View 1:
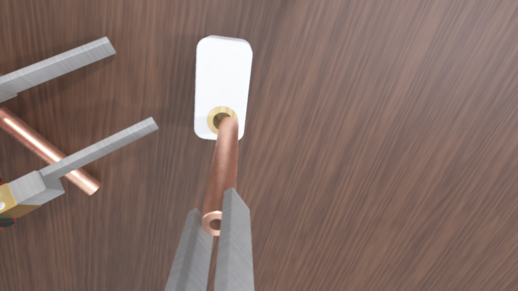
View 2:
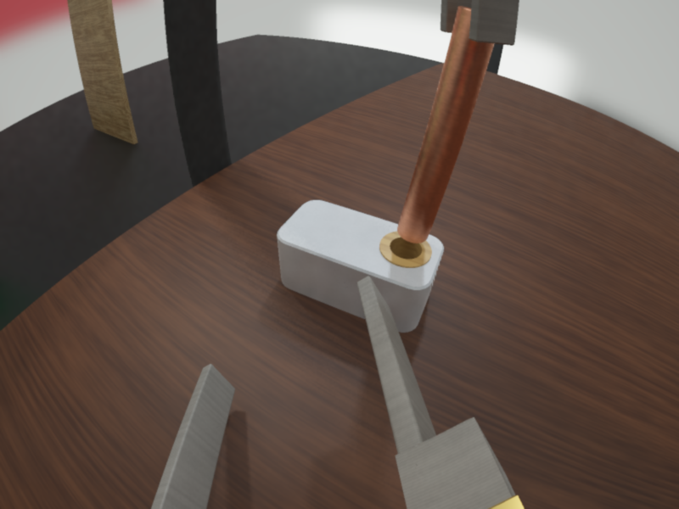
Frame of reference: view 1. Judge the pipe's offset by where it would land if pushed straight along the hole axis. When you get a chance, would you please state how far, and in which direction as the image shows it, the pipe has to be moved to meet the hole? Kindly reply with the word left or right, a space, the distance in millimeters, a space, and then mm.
left 6.2 mm

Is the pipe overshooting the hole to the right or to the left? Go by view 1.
right

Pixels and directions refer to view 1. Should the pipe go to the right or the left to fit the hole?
It should go to the left.

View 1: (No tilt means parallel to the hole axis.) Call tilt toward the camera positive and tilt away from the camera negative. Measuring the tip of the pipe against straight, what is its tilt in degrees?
+5.2°
